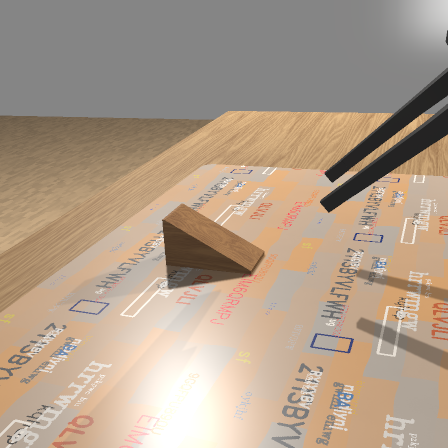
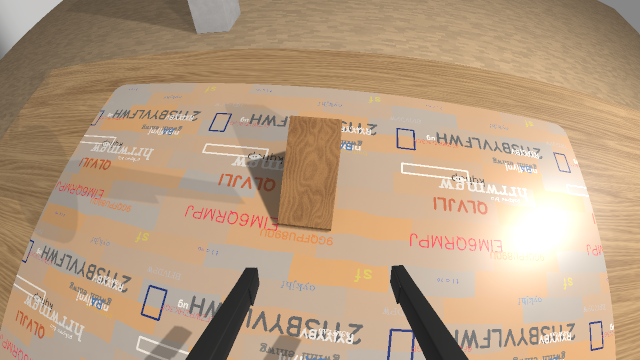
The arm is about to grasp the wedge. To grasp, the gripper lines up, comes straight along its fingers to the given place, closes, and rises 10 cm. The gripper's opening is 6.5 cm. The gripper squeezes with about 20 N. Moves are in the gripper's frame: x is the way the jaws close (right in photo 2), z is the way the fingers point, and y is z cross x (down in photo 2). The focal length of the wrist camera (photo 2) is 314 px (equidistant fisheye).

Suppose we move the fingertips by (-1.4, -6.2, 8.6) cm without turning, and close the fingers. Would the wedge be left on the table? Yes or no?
Yes

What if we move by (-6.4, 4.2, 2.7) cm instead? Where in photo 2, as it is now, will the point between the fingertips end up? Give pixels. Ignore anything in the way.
(226, 304)

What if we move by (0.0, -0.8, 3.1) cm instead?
(324, 233)

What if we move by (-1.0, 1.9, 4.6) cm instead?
(308, 260)

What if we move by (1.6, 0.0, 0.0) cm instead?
(358, 275)

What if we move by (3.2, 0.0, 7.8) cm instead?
(368, 213)

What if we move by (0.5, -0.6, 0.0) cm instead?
(336, 265)

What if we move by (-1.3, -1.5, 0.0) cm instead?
(297, 250)
